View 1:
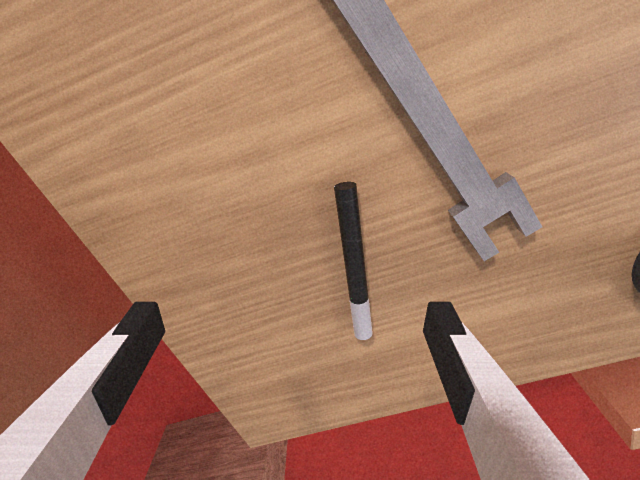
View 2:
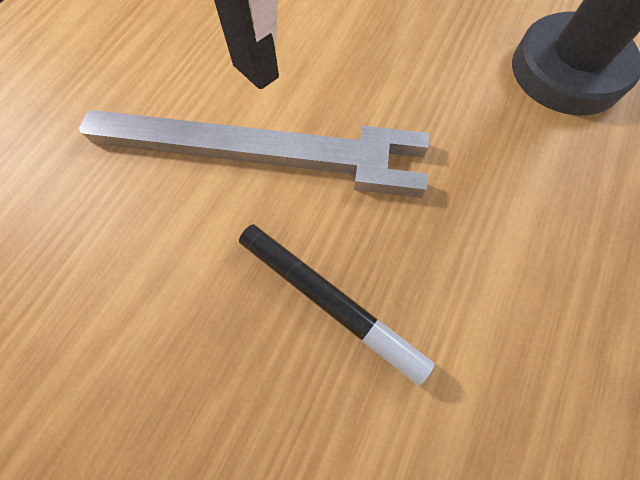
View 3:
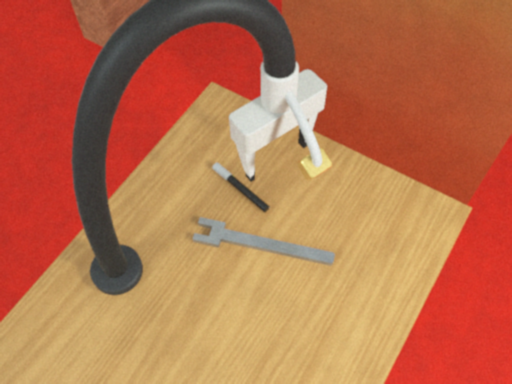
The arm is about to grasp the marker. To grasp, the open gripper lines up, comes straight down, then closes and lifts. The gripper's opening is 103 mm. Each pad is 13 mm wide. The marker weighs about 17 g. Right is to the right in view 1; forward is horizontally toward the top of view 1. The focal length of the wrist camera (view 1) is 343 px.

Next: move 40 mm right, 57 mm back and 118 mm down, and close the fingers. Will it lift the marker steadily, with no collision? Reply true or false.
false
